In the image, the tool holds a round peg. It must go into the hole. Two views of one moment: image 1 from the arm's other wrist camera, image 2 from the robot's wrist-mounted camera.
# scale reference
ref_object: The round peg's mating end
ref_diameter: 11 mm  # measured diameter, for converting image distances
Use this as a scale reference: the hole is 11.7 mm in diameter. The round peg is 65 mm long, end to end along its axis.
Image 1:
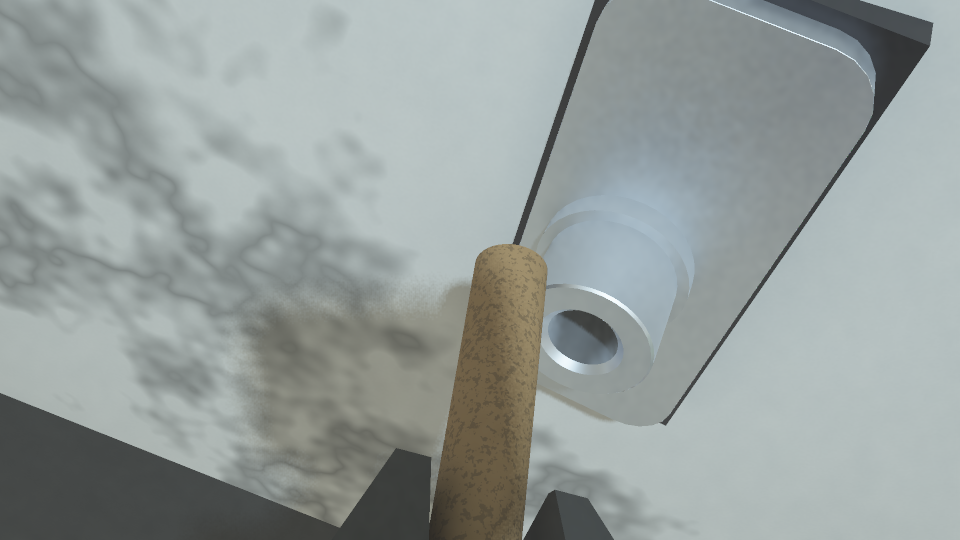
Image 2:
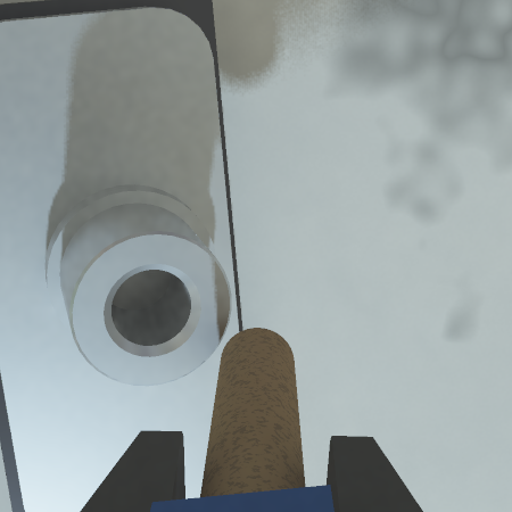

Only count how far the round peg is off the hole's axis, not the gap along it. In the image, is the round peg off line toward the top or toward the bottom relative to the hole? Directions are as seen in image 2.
Toward the bottom
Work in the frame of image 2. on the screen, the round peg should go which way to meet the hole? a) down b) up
b
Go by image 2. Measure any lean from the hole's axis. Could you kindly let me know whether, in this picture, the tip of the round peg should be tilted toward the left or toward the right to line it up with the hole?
The tip should be tilted toward the left.
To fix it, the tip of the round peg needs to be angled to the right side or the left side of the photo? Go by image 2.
It needs to be angled to the left side.
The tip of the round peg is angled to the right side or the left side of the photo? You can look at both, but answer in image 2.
It is angled to the right side.
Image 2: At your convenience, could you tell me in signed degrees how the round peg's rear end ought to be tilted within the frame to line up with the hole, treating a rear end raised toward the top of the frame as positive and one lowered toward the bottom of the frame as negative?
-4°
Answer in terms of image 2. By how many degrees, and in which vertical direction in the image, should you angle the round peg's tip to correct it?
4° up
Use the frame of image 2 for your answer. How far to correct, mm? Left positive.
15.0 mm
